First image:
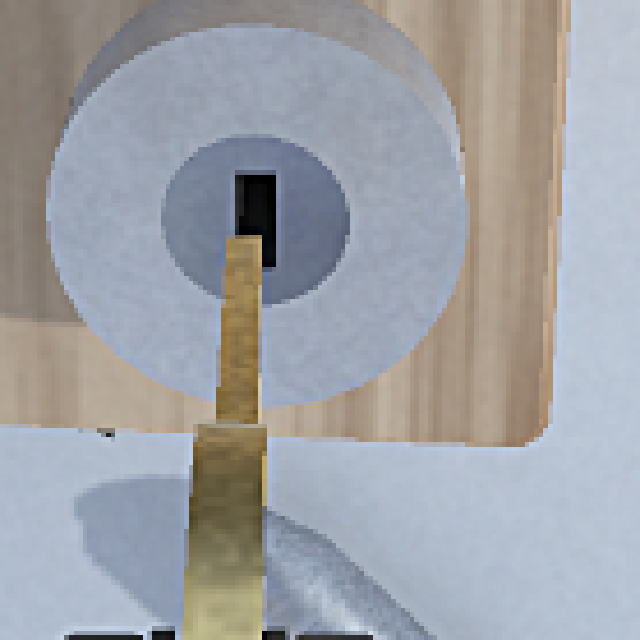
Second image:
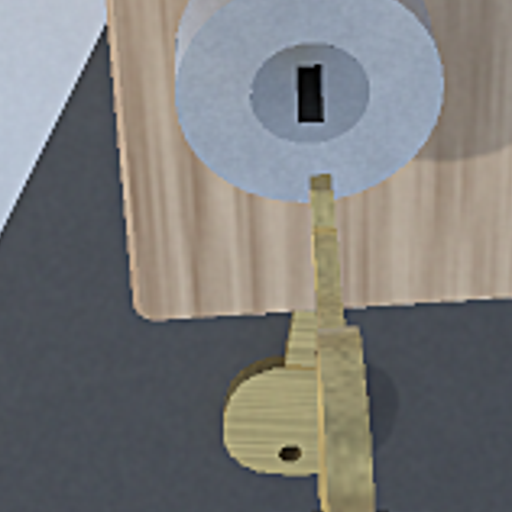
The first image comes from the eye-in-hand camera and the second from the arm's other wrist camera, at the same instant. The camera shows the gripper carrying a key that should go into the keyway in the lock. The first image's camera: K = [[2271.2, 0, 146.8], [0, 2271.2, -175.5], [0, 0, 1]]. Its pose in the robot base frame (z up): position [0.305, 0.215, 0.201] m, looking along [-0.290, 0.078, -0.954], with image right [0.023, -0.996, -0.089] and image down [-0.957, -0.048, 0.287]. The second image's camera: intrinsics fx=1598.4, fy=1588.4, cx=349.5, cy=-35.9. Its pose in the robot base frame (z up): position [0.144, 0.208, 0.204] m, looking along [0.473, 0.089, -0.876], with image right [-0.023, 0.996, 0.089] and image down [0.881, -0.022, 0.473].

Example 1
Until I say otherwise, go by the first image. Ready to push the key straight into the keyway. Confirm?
Not yet. Move the key 3 mm away from the viewer. Then guide it straight in.
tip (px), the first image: (244, 261)
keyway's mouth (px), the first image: (255, 221)
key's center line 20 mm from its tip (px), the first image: (237, 443)
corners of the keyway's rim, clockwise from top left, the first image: (235, 171), (276, 172), (275, 270), (234, 268)
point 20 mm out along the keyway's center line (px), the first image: (240, 375)
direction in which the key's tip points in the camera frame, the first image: [0.06, -0.30, 0.95]
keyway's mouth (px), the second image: (310, 94)
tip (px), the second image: (320, 182)
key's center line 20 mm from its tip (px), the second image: (330, 313)
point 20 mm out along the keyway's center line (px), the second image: (324, 209)
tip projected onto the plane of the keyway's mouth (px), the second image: (312, 117)
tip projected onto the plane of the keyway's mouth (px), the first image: (253, 179)
